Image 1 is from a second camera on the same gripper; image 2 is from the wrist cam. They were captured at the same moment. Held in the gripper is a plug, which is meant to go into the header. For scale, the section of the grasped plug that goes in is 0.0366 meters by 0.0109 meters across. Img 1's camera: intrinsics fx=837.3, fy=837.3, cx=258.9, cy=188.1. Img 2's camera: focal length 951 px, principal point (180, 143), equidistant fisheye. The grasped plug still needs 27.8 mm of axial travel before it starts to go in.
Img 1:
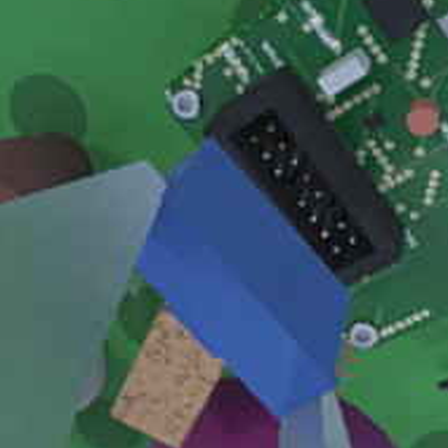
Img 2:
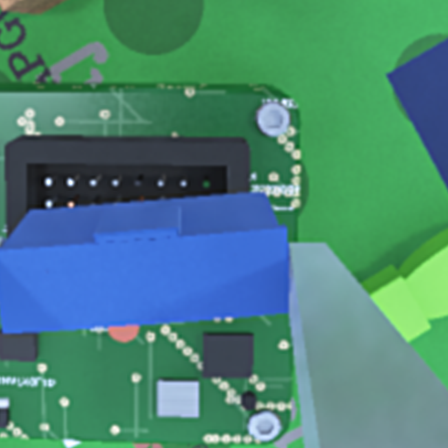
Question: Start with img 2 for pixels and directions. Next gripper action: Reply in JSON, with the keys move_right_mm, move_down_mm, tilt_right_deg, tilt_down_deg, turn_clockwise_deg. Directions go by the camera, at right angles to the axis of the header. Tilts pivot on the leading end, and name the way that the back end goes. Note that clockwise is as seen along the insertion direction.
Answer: {"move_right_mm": -6.2, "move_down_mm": -1.4, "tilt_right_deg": -1, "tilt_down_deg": -2, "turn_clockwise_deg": 5}
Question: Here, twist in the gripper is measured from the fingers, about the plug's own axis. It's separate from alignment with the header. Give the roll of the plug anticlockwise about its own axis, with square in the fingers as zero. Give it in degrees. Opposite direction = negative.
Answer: 5
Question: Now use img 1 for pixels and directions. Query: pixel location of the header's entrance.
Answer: (302, 194)
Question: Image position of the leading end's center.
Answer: (260, 233)
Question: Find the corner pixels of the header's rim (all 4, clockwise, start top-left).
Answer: (226, 136), (271, 107), (377, 251), (331, 274)
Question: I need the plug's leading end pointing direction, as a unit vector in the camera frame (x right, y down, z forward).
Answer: [0.21, -0.40, 0.89]
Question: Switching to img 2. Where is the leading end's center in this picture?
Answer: (149, 234)
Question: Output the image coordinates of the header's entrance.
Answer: (126, 195)
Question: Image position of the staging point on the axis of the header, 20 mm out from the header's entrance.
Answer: (115, 216)
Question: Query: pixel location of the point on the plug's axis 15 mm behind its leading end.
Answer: (145, 260)
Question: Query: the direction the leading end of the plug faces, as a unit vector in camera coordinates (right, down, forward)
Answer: [0.01, -0.14, 0.99]
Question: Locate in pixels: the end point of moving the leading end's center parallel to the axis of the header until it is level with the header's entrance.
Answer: (159, 203)
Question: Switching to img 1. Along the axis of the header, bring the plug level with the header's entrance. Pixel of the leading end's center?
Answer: (290, 167)
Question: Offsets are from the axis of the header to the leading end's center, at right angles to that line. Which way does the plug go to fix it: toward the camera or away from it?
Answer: Away from the camera, 5 mm.
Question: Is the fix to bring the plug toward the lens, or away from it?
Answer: Away from the lens, 5 mm.
